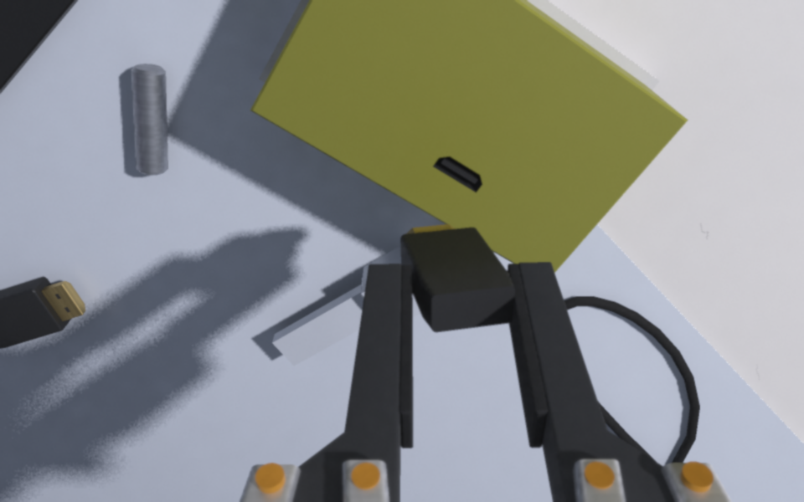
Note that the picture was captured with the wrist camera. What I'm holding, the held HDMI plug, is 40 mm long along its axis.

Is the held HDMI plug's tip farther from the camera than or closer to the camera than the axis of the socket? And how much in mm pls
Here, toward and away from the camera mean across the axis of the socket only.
11 mm farther

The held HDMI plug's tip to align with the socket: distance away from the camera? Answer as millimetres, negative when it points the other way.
-11
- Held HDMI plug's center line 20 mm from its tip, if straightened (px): (433, 271)

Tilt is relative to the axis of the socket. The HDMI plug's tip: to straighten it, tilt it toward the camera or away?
Toward, by 2°.

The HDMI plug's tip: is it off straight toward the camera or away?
Away, by 2°.

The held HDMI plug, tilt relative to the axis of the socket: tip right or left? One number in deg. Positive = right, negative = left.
-11
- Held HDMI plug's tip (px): (430, 233)
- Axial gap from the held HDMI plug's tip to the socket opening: 12 mm

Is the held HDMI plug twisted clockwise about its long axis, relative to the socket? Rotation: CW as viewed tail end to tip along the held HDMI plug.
No

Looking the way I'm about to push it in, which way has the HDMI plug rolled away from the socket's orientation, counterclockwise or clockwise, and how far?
Counterclockwise, 34°.
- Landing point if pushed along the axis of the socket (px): (428, 214)

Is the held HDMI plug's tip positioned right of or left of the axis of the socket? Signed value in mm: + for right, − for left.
-10

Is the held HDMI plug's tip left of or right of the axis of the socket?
Left
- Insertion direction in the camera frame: [0.00, -0.48, 0.88]
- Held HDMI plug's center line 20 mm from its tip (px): (449, 266)
